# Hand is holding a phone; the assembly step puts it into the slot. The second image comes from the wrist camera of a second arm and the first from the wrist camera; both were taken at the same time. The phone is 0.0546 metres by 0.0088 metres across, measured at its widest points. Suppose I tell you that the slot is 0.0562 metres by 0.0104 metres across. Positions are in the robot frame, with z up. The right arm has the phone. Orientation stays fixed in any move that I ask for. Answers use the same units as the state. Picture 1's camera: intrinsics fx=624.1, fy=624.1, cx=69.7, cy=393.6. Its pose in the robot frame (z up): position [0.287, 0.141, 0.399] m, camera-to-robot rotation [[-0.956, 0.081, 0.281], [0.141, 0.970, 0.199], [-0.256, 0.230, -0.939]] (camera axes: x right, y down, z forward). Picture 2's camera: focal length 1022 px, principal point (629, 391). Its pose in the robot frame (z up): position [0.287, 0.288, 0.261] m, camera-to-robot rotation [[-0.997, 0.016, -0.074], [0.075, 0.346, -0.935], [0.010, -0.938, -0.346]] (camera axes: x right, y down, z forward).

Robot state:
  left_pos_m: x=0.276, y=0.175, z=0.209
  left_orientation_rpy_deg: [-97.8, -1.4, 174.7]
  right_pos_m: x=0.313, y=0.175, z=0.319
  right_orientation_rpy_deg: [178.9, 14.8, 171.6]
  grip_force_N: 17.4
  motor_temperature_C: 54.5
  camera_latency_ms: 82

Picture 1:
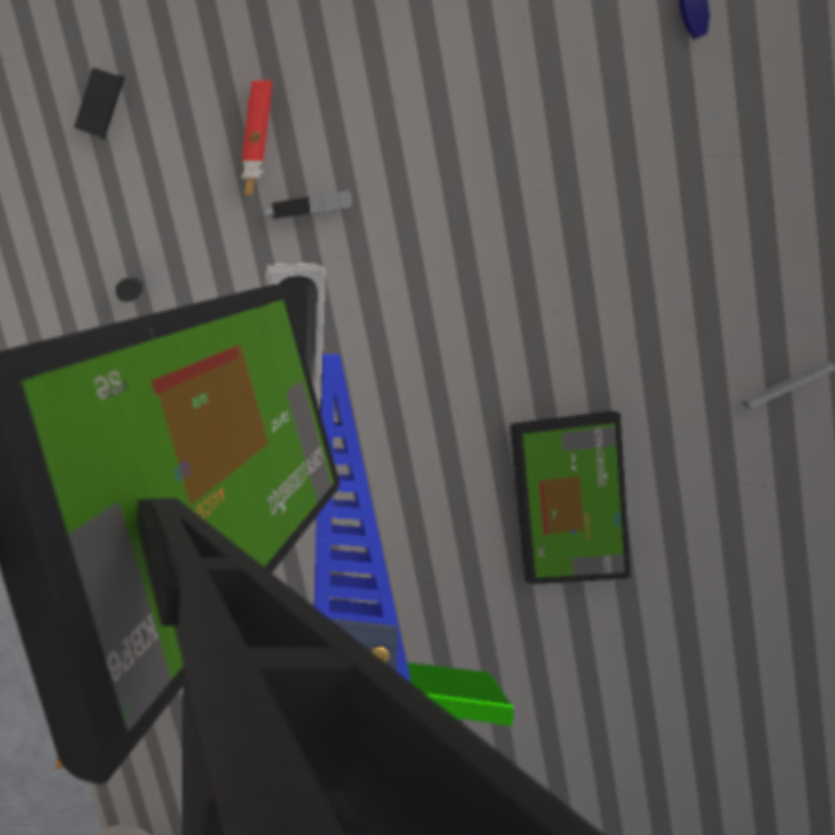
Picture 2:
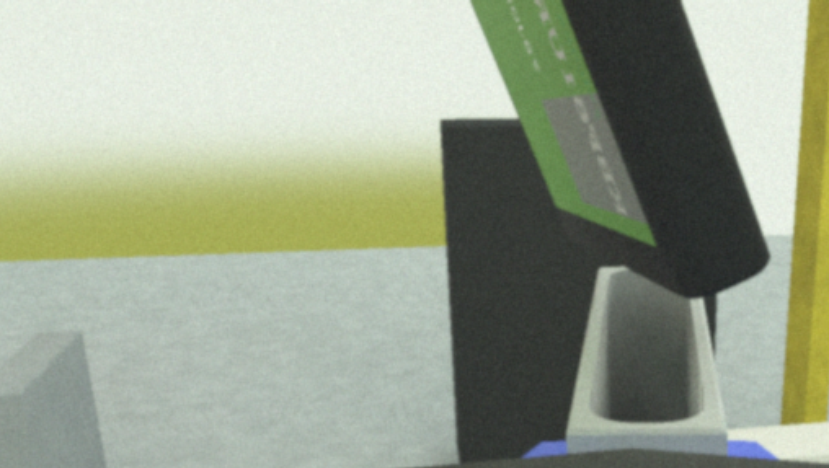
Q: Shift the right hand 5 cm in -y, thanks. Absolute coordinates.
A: x=0.313, y=0.125, z=0.319
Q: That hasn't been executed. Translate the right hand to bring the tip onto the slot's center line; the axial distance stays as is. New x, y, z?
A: x=0.313, y=0.175, z=0.319
